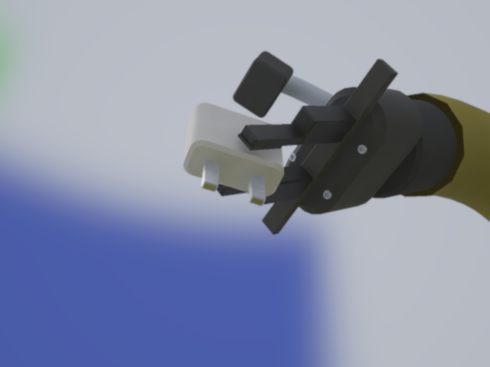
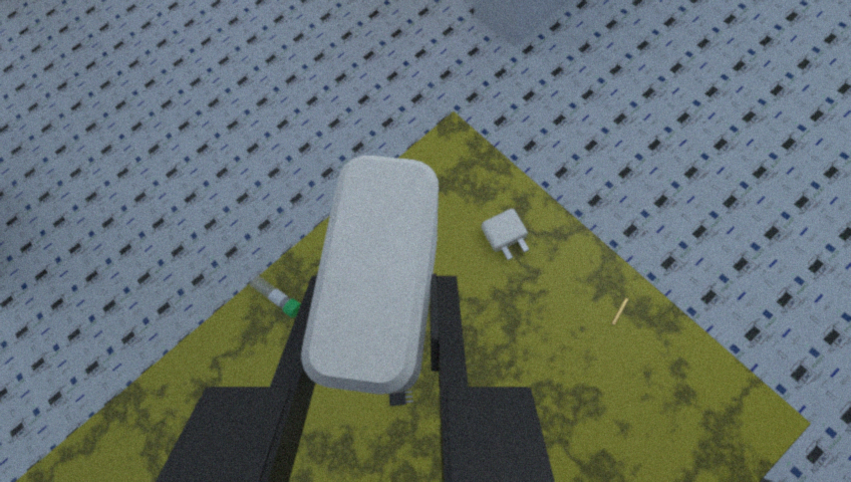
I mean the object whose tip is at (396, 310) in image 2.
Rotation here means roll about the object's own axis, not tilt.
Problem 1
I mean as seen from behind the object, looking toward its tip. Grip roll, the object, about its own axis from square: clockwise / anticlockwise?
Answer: Clockwise
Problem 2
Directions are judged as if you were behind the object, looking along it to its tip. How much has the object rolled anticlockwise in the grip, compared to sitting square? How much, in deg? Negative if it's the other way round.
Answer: -7
